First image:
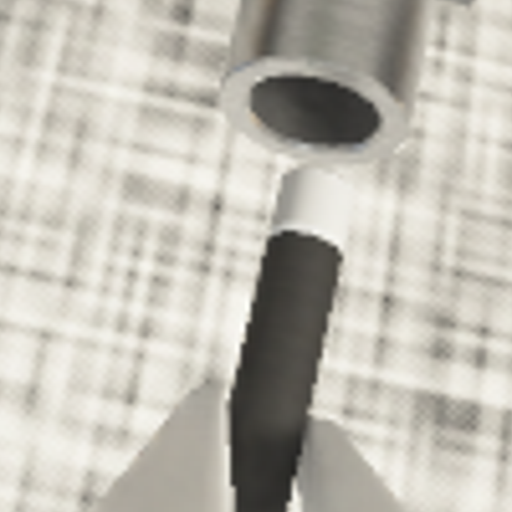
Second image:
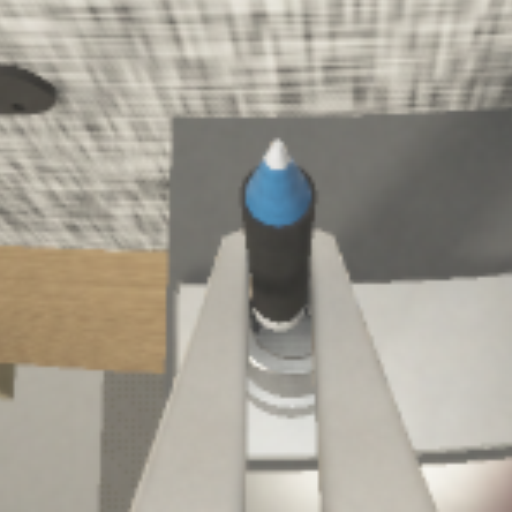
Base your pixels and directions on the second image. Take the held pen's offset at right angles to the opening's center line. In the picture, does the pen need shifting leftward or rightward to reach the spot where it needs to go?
It needs shifting rightward.

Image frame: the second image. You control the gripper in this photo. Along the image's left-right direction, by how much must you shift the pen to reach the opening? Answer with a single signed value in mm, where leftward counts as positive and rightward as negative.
-2.3 mm

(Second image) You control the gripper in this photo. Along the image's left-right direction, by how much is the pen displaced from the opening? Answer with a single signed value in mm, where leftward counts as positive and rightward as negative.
+2.3 mm
